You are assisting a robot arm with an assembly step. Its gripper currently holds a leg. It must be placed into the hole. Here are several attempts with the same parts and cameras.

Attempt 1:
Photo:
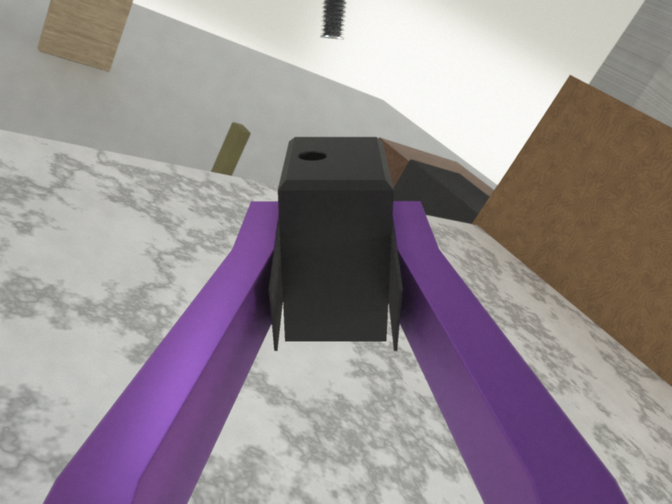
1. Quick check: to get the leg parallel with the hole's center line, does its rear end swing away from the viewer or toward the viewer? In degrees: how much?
toward, 10°

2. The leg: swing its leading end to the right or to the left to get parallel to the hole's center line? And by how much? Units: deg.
right, 5°

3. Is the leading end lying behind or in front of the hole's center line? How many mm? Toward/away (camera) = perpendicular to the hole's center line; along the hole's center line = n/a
in front, 5 mm

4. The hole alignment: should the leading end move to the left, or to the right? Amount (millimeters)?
left, 5 mm

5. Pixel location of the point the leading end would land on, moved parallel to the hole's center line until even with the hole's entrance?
(332, 161)

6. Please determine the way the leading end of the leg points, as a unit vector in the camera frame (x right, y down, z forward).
[-0.08, 0.95, 0.31]

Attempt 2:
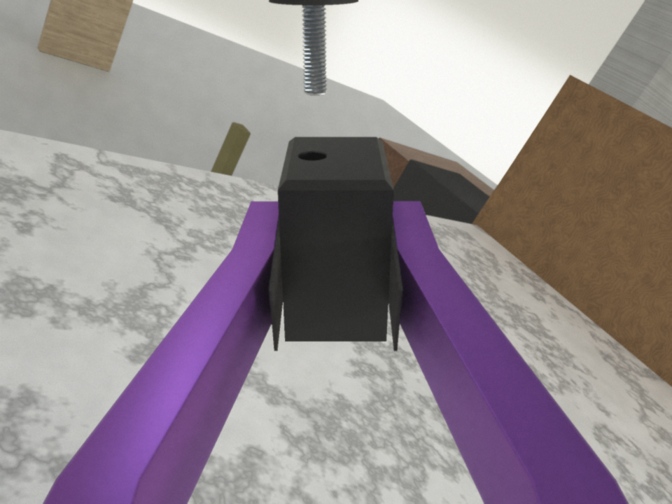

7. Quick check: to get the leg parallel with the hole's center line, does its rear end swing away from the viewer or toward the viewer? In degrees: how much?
0°

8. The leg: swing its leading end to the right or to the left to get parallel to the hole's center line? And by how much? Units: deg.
0°

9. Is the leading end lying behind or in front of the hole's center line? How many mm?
in front, 1 mm

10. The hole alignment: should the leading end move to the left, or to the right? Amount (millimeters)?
left, 1 mm

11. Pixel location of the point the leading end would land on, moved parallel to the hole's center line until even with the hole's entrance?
(316, 156)

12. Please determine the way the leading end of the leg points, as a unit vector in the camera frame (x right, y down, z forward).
[0.00, 0.89, 0.46]

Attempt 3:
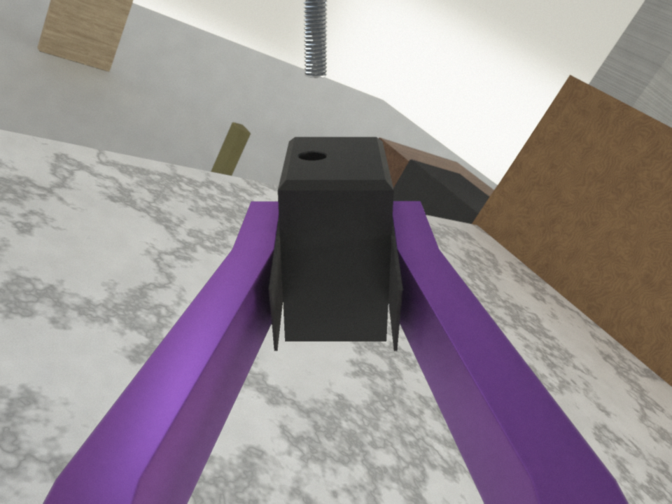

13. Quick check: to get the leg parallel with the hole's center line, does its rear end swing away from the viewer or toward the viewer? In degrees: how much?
0°

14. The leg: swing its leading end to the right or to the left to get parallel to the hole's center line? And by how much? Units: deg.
right, 1°

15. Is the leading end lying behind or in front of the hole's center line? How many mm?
behind, 4 mm

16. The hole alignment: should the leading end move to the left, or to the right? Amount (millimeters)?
left, 1 mm

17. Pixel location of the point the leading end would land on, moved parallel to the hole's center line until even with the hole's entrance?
(316, 150)

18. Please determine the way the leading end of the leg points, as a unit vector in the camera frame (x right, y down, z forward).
[-0.01, 0.88, 0.47]

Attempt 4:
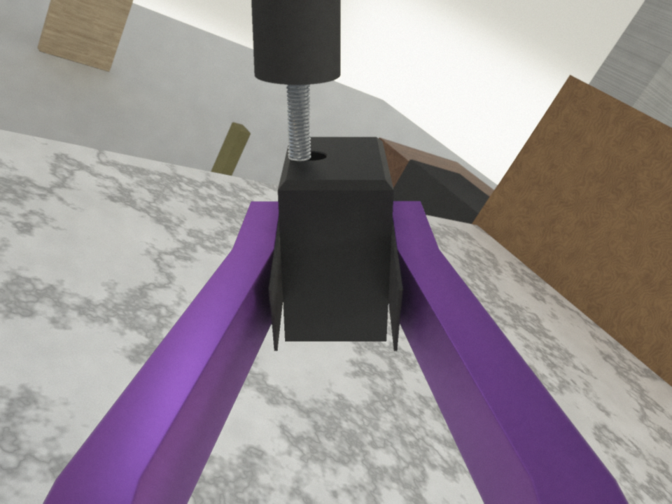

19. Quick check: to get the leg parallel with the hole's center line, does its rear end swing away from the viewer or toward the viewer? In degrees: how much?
away, 1°

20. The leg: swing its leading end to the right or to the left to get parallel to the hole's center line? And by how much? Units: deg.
0°

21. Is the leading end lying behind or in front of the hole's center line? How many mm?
in front, 2 mm

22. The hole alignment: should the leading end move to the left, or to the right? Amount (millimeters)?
right, 3 mm

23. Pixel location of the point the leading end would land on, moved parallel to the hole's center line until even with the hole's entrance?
(299, 158)

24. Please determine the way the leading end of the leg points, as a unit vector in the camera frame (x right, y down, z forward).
[-0.01, 0.87, 0.49]
